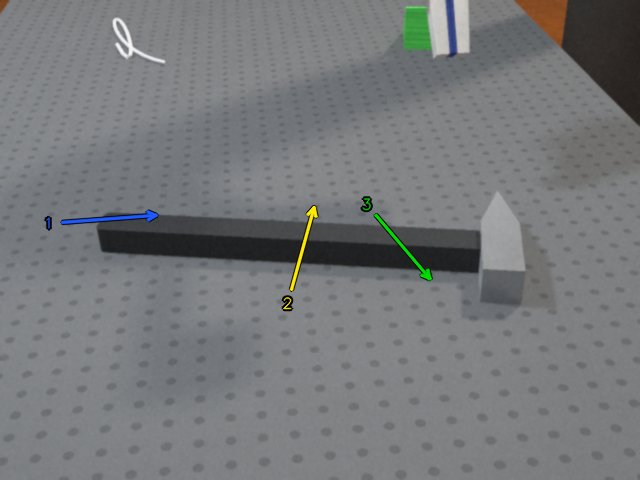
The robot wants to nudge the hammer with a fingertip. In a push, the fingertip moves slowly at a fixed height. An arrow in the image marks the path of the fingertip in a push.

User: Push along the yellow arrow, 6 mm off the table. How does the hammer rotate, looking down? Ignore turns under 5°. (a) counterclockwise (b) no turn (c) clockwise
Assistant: c
